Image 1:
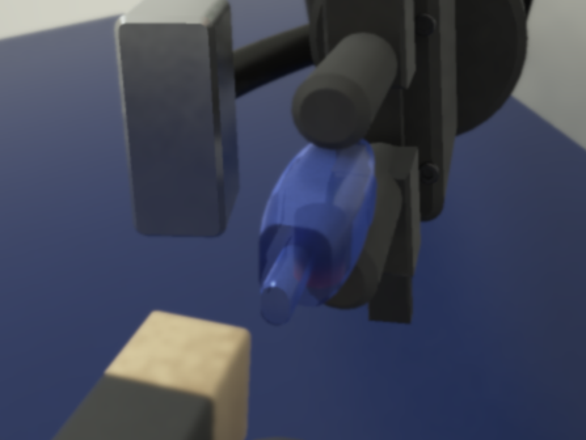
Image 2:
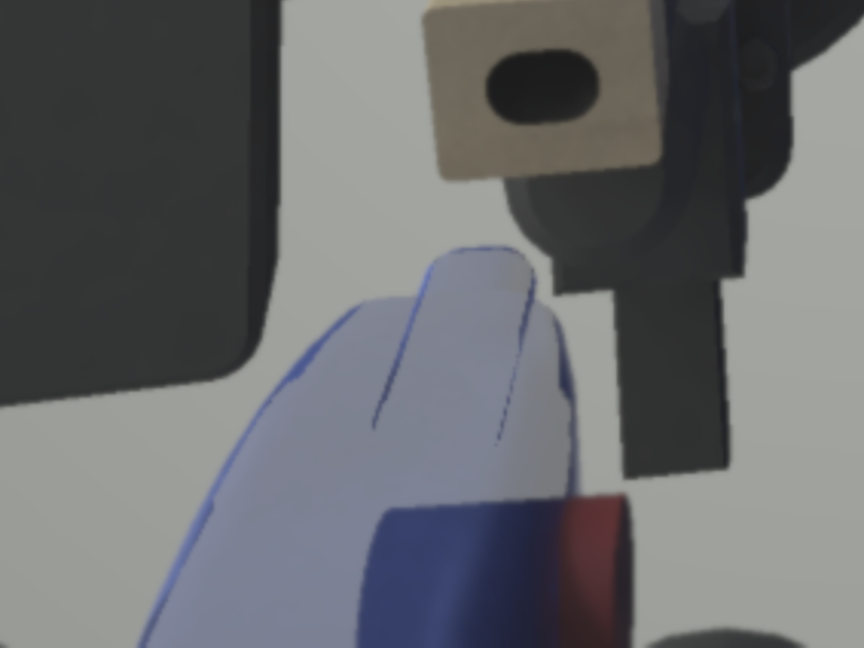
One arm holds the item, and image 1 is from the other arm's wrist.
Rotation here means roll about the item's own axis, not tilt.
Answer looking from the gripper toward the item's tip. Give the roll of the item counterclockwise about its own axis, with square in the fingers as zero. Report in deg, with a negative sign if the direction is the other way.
5
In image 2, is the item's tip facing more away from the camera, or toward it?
Away
